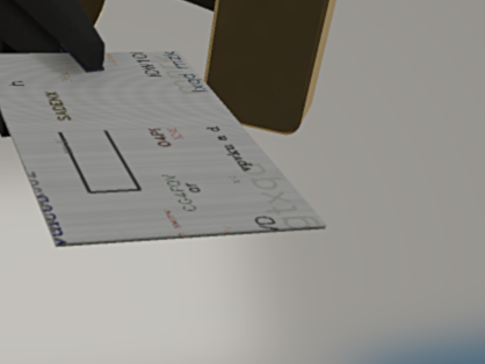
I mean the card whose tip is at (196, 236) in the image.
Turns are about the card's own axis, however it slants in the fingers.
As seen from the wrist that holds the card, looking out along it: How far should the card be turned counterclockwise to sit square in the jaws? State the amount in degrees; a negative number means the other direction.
-3

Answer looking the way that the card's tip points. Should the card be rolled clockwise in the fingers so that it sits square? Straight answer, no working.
Yes

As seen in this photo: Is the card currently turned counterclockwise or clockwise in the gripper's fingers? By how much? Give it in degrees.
Clockwise, 3 degrees
